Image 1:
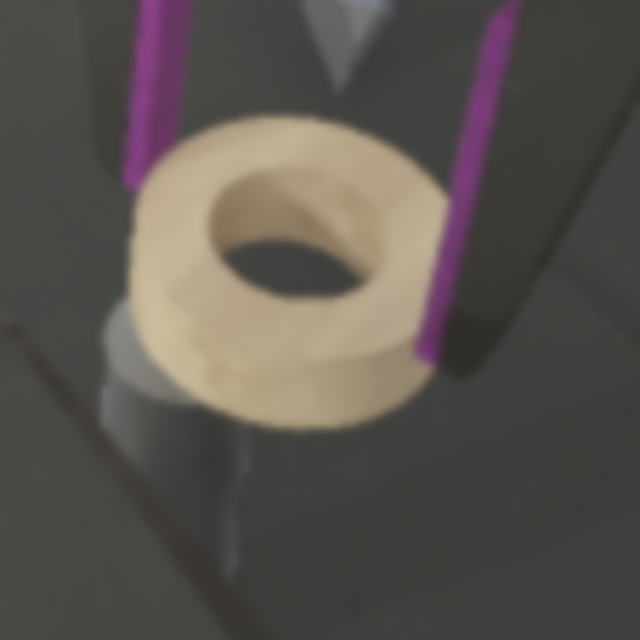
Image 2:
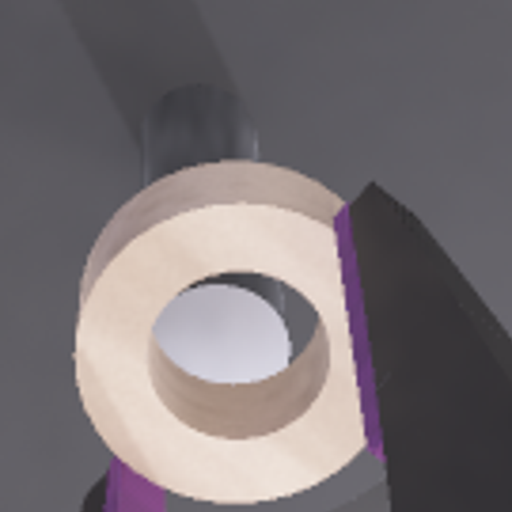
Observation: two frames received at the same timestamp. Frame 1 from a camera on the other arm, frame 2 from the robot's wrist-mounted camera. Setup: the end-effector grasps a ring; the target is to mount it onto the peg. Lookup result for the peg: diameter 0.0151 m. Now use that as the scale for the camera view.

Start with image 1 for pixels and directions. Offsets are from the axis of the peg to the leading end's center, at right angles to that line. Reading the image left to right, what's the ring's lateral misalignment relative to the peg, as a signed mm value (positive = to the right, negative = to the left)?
+10 mm

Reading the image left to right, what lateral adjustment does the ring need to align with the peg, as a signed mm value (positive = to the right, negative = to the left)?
-10 mm

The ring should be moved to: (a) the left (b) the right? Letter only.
a
